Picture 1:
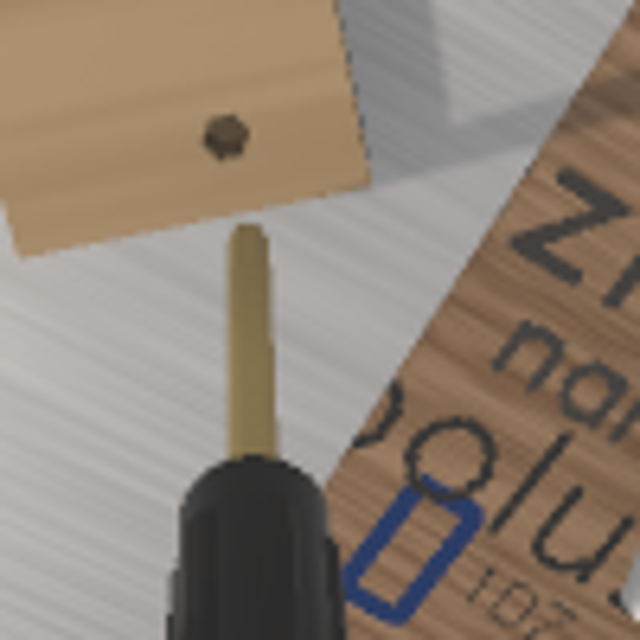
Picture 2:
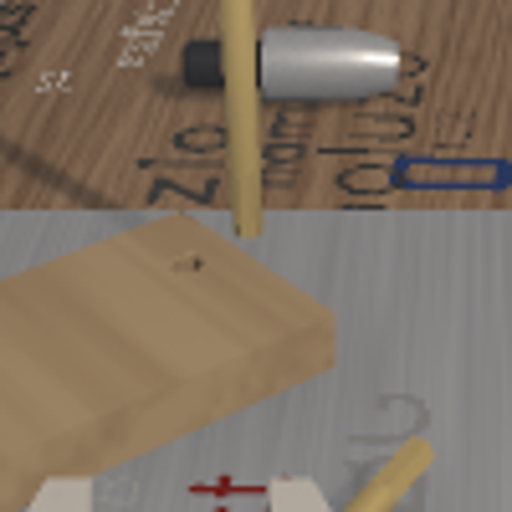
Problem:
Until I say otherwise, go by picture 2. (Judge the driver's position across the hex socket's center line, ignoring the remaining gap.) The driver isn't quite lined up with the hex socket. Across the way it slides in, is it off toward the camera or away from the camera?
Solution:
away
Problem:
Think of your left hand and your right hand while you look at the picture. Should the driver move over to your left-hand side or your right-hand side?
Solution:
It should move over to the left-hand side.
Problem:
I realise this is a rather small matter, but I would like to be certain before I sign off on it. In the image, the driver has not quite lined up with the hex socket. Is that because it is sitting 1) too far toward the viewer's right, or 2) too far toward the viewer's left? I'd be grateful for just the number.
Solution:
1
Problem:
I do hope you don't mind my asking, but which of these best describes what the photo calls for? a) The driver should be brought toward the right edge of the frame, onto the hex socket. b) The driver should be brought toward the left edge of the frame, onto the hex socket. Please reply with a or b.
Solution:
b
